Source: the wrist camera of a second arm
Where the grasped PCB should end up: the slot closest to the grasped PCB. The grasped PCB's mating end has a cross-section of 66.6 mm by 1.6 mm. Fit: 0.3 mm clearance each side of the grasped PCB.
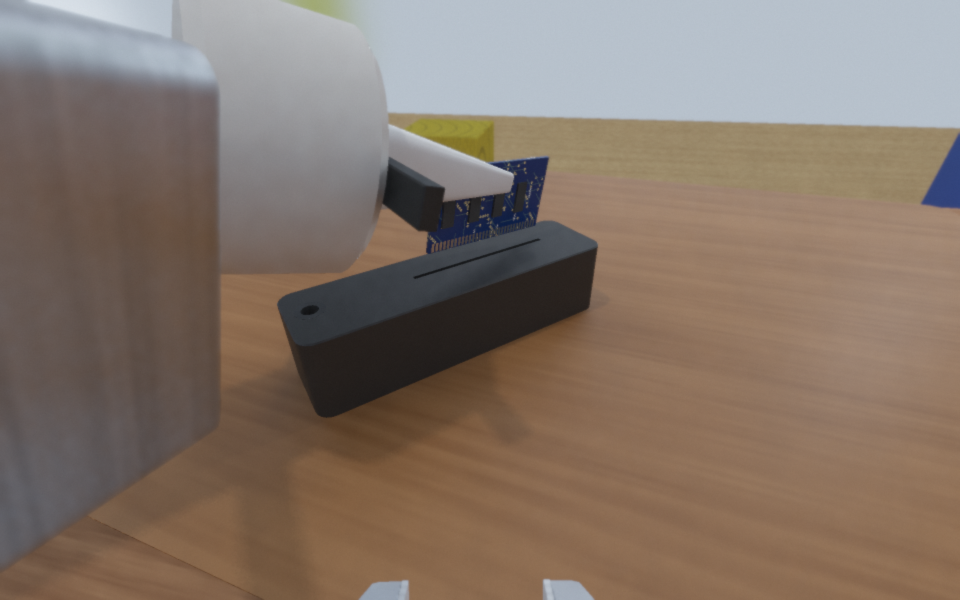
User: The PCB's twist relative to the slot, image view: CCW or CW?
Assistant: CCW

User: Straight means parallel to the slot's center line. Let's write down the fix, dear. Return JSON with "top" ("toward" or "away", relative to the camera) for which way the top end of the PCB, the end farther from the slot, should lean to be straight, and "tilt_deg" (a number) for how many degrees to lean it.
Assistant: {"top": "toward", "tilt_deg": 2}

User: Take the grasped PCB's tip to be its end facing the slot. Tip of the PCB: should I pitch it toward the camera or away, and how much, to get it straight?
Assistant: Away, 2°

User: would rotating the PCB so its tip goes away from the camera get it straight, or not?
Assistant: yes

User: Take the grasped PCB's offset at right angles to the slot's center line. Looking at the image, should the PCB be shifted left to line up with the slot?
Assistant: Yes

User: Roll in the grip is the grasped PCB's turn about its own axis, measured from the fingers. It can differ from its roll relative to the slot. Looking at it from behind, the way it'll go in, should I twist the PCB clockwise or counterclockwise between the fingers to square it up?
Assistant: clockwise

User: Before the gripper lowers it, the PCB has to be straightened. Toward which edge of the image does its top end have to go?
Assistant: Left

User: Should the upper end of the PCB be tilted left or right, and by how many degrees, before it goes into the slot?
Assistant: Left, 8 degrees

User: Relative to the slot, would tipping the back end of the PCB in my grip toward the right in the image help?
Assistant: No
